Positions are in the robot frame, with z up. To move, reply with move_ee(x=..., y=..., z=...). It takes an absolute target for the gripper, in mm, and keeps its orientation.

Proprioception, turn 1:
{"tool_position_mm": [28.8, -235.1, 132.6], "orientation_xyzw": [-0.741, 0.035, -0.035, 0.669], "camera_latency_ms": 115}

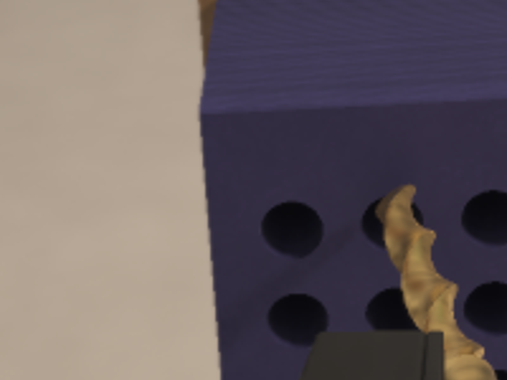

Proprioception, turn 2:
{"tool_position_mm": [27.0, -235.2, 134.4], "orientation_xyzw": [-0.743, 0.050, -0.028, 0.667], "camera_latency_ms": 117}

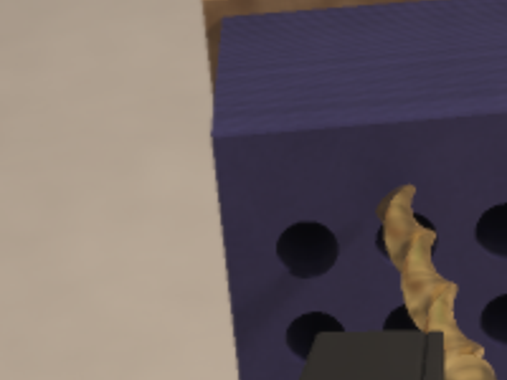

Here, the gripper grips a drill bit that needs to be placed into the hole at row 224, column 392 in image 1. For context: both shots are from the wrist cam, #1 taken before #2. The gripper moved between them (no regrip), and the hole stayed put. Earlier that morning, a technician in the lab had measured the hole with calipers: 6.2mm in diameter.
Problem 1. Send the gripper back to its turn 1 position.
move_ee(x=28.8, y=-235.1, z=132.6)
